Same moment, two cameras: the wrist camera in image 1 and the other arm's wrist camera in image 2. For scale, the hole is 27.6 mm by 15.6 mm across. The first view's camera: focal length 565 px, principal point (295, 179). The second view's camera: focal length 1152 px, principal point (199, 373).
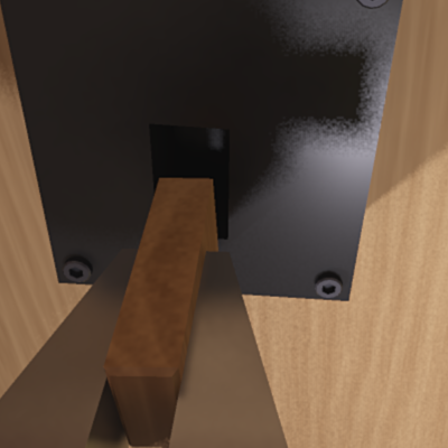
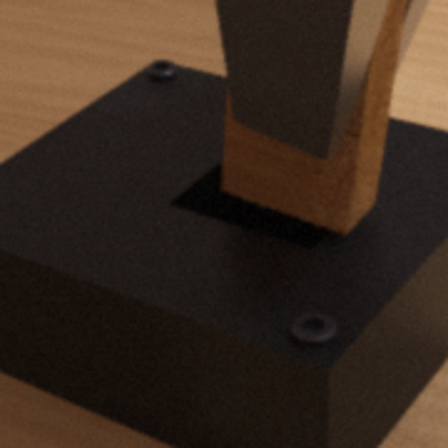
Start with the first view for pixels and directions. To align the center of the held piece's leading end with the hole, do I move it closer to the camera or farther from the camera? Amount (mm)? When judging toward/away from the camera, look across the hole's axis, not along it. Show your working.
The first view: tip at (191, 217), hole at (191, 185)
The second view: tip at (297, 201), hole at (262, 203)
Let g be the gap along the axis, d the offset away from the first view's camera, and s the offset to the right in the first view
s ≈ 1.9 mm
In the first view it looks 6.4 mm out along the axis: 0.58 g + 0.81 d - 0.01 s = 6.4
In the second view it looks 0.2 mm out along the axis: 0.85 g - 0.38 d + 0.36 s = 0.2
Solving: g = 2.3 mm, d = 6.3 mm
=> 6.3 mm closer
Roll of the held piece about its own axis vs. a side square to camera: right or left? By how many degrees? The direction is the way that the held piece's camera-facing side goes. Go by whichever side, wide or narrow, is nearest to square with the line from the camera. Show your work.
Across its tip, its midline runs from (171, 216) to (212, 217)
Square to the camera, that would run from (171, 213) to (211, 221)
So it's rolled about 13° left
=> 13 degrees left
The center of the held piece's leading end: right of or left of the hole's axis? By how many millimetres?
1.9 mm right
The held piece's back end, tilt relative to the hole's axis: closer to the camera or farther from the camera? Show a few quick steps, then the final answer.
If it were straight, the held piece would be seen about 38° from end-on
It's seen about 44° from end-on
Its back end leans 44 - 38 = 6° farther from the camera, so its tip points closer to the camera
=> Farther
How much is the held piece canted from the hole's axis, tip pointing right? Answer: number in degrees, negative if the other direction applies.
-2
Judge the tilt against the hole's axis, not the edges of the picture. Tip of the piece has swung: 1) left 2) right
1
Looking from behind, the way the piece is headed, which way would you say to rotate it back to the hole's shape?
Clockwise.
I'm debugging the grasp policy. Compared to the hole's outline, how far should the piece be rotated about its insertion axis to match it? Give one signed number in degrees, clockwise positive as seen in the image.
3°
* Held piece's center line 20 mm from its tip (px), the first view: (176, 291)
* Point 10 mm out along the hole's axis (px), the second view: (261, 149)
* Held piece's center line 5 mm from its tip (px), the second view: (300, 174)
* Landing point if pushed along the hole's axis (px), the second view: (297, 213)
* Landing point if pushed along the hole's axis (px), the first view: (193, 210)
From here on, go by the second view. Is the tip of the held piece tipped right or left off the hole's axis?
Left
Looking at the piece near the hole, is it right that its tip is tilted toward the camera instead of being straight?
No
